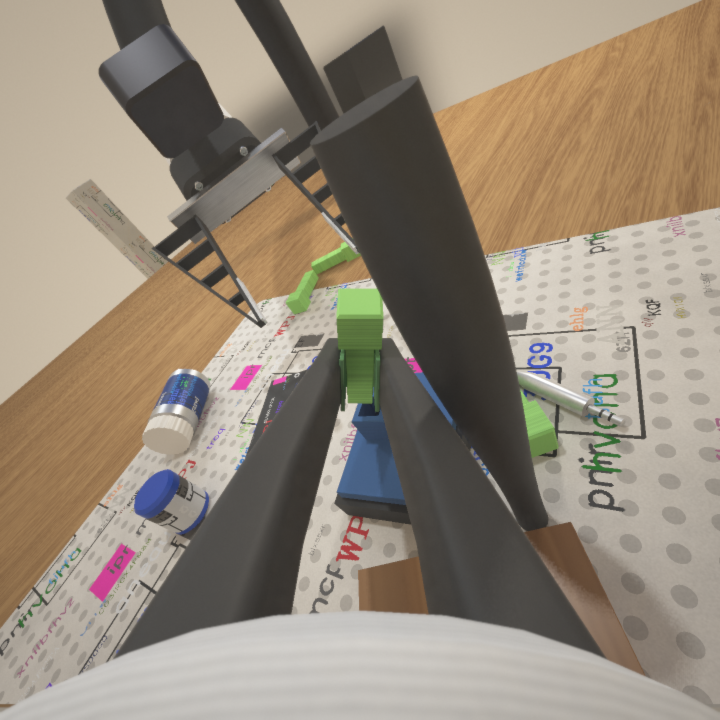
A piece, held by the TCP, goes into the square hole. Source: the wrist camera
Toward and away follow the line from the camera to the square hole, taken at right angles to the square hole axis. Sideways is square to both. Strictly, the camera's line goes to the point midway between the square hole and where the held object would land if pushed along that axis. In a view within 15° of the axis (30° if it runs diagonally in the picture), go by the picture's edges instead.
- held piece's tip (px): (359, 393)
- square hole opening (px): (371, 406)
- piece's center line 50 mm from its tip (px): (359, 310)
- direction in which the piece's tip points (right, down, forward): [0.00, 0.65, 0.76]
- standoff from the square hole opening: 11.2 mm
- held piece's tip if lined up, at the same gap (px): (360, 392)
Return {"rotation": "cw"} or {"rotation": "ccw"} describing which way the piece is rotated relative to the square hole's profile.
{"rotation": "ccw"}
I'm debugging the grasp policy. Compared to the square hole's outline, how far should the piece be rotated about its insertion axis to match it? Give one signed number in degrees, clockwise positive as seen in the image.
17°
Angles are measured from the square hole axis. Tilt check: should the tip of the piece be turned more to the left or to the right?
right
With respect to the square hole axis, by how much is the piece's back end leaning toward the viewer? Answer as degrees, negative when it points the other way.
20
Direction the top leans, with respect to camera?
Toward the camera.
